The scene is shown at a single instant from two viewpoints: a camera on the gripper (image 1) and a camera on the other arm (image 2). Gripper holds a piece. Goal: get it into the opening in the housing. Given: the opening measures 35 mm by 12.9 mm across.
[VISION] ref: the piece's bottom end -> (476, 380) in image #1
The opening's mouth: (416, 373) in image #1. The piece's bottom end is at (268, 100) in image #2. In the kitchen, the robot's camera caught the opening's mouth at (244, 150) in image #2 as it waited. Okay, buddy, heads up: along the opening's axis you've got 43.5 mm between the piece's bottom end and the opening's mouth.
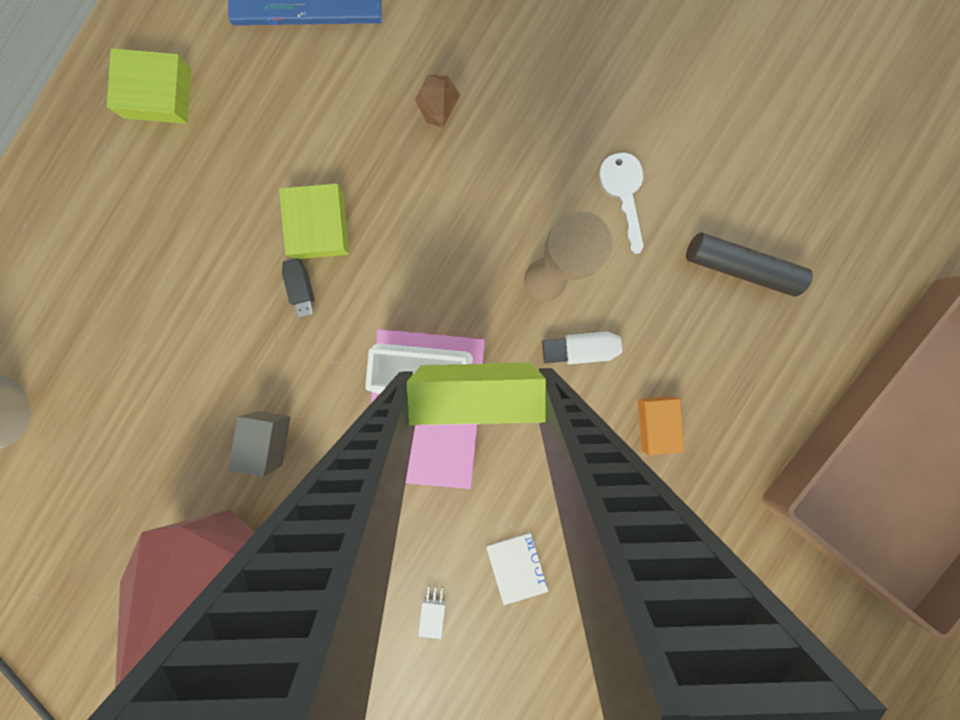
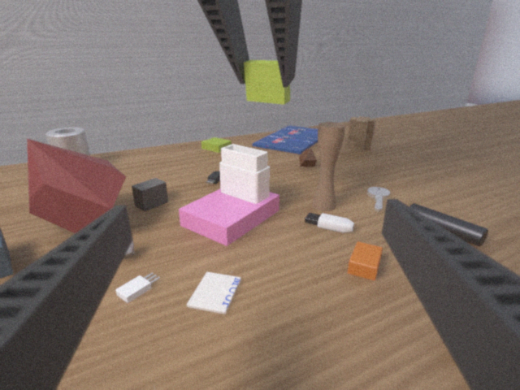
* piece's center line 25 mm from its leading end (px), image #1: (476, 398)
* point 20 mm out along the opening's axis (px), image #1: (409, 375)
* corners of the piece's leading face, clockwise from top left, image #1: (420, 364), (530, 362), (530, 396), (422, 399)
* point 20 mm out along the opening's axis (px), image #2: (243, 127)
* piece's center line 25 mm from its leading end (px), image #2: (266, 67)
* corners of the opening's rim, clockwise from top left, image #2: (223, 148), (233, 144), (265, 151), (256, 155)
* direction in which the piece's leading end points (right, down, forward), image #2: [0.06, 0.86, 0.51]
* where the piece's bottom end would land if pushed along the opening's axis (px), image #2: (267, 154)
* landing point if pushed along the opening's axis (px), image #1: (475, 374)

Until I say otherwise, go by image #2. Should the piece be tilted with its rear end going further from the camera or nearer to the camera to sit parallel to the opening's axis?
further

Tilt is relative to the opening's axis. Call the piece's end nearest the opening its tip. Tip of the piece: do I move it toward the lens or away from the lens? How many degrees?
Toward the lens, 6°

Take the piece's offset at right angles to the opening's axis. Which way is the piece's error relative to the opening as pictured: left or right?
Right

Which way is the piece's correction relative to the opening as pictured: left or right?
Left

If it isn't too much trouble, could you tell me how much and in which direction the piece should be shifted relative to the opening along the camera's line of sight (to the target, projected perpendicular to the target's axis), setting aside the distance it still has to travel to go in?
12 mm away from the camera

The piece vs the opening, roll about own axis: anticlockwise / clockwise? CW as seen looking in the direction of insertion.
anticlockwise

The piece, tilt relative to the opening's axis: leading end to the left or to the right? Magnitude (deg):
right, 4°
